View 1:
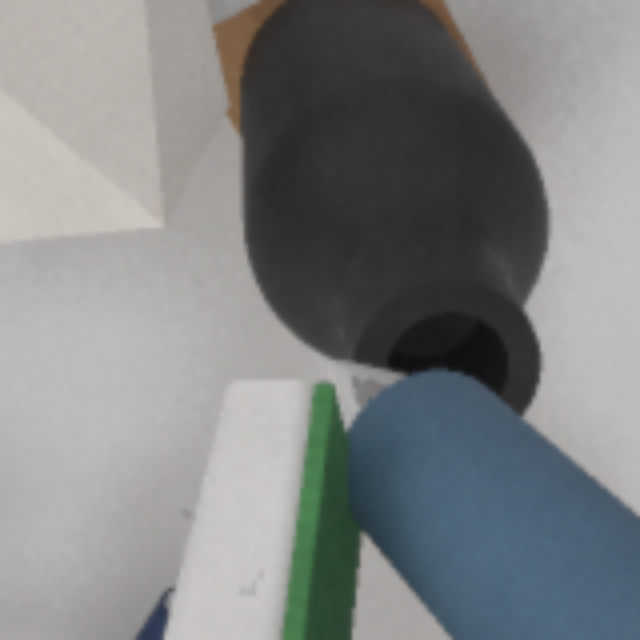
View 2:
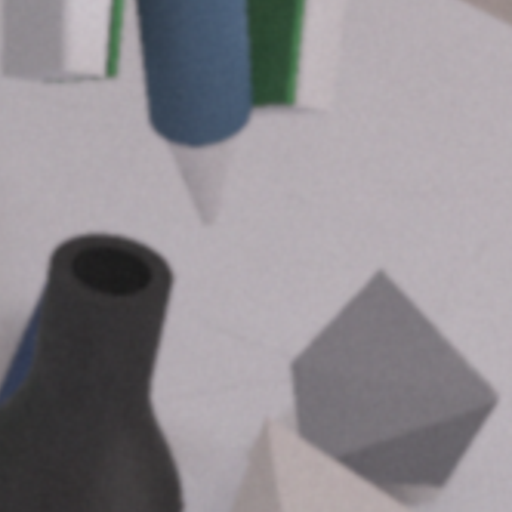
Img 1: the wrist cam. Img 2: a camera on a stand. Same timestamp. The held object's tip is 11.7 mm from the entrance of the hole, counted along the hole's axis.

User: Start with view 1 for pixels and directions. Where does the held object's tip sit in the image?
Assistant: [340, 372]

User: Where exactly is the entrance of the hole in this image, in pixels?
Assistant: [447, 370]

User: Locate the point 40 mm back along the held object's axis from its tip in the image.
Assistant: [562, 595]

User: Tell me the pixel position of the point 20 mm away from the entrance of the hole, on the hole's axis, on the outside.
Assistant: [480, 466]

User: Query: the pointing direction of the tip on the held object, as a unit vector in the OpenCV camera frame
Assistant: [-0.49, -0.27, 0.83]

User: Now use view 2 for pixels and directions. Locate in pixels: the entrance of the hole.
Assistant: [111, 270]

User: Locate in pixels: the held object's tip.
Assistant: [209, 220]

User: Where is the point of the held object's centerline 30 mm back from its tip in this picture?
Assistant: [193, 37]

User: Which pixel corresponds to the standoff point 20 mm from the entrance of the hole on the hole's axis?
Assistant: [134, 149]

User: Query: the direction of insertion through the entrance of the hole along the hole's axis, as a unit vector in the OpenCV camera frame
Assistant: [-0.16, 0.72, 0.68]

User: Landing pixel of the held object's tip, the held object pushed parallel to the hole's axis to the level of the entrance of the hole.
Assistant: [194, 288]

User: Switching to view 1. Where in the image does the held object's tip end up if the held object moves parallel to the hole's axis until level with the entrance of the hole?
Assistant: [331, 321]

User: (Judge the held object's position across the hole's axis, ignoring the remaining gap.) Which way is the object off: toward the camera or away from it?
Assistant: Toward the camera, 7.6 mm.

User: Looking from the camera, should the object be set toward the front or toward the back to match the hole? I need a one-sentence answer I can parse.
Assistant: It should be set toward the back.

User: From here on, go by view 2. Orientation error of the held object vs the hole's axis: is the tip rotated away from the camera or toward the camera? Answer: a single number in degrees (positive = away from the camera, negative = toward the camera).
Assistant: +8
